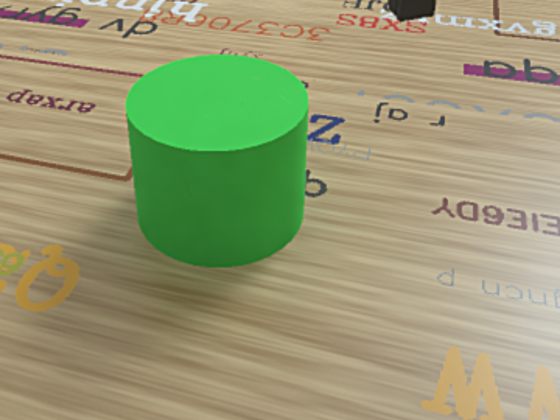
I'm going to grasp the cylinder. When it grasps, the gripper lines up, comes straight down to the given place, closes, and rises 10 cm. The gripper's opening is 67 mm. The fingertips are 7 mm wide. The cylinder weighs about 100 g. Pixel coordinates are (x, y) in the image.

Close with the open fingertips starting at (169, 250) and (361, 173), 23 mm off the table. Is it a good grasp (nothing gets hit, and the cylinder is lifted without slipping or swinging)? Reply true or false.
false
